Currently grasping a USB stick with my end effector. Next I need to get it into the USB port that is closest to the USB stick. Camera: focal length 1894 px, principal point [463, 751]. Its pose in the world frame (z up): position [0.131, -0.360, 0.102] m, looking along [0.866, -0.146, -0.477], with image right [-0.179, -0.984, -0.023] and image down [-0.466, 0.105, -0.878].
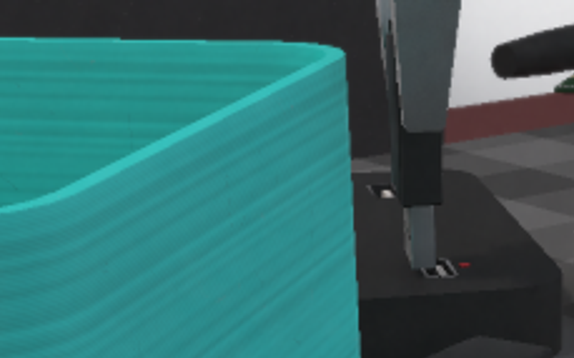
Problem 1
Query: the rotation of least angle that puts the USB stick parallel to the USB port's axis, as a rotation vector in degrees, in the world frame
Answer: [1, 4, 0]
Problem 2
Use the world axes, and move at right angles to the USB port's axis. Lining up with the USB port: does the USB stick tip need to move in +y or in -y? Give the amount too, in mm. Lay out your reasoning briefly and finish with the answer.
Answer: Move right ≈ 2.9 mm, along [-0.16, -0.99, 0.00]
Move away from the camera ≈ 0.9 mm, along [0.99, -0.16, 0.00]
y: 2.9 × -0.99 + 0.9 × -0.16 = -3.0 mm
Answer: -y, 3.0 mm
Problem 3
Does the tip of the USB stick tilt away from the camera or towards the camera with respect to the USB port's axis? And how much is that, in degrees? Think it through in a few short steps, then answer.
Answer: If it were straight, the USB stick would be seen about 76° from end-on
It's seen about 72° from end-on
Its top leans 76 - 72 = 4° towards the camera, so its tip points away from the camera
Answer: away, 4°
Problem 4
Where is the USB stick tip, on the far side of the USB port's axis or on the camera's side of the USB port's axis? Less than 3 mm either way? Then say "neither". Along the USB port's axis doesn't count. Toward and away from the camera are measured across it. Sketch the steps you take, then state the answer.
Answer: Tip at [420, 258], USB port at [436, 268]
Gap along the axis ≈ 2.0 mm
Pushed straight in, it lands at [420, 269]
Its miss has a component of 1.2 px towards the camera
Scale that way ≈ 1.37 px/mm
Offset = 1.2 / 1.37 = 0.9 mm
Answer: neither
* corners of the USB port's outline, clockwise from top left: [419, 260], [443, 259], [455, 275], [429, 277]
